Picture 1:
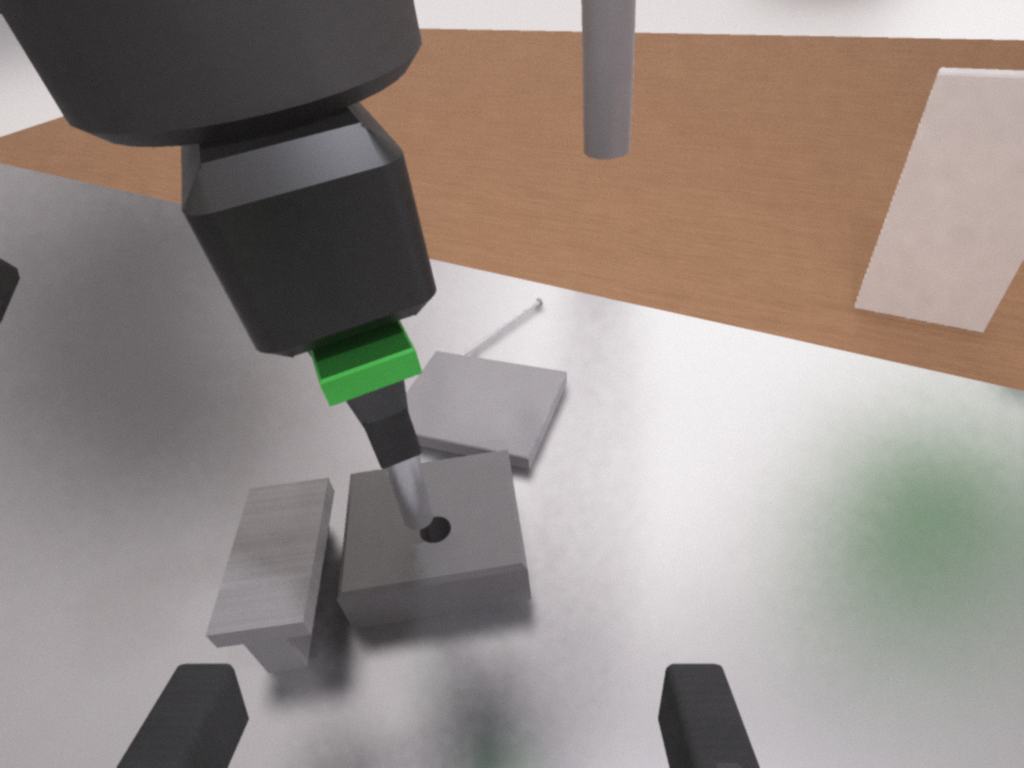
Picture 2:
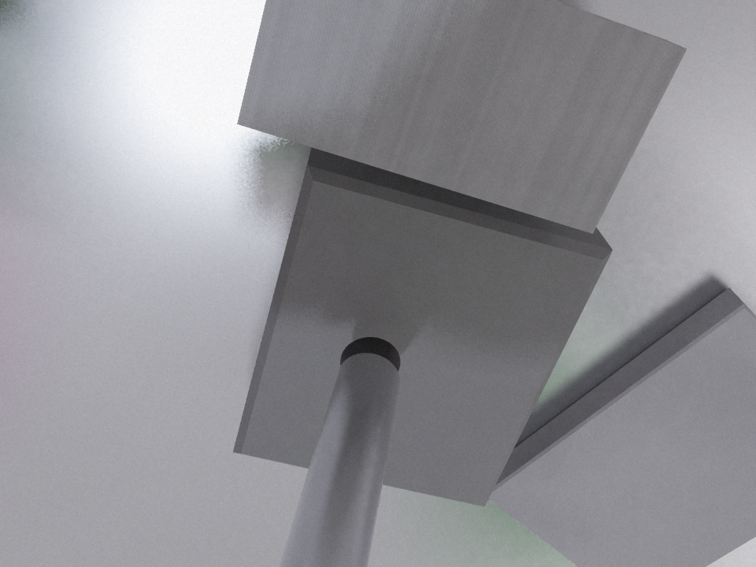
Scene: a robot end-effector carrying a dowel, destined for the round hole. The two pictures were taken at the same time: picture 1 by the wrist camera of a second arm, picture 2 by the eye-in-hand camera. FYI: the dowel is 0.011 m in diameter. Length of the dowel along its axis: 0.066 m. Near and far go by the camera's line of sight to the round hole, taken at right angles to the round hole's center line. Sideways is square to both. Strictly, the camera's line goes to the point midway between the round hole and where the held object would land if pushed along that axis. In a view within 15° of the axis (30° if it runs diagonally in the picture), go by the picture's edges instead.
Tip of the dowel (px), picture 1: (418, 515)
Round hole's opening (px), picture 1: (435, 529)
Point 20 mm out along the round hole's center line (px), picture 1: (425, 495)
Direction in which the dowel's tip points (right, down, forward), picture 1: [0.02, 0.65, 0.76]
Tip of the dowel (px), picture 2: (368, 379)
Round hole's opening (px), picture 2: (370, 362)
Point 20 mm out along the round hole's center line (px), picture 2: (370, 430)
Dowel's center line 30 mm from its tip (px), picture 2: (338, 506)
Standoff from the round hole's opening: 11.4 mm
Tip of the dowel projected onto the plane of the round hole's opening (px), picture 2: (369, 343)
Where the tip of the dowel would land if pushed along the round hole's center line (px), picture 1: (424, 534)

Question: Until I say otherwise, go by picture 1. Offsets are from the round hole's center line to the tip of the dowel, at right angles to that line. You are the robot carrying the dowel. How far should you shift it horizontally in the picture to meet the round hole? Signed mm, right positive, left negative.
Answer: +4.3 mm

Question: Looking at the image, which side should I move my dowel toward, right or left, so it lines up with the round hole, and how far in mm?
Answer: Right, 4.3 mm

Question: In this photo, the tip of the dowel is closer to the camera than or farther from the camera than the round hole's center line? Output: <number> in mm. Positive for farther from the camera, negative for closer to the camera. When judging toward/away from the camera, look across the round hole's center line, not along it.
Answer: -0.5

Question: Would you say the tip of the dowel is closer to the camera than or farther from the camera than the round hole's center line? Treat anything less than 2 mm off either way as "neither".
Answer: neither

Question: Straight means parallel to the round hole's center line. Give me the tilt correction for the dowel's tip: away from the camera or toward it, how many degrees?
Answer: Toward the camera, 8.0°

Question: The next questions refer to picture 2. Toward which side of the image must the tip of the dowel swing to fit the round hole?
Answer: Left

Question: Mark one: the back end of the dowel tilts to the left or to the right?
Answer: left
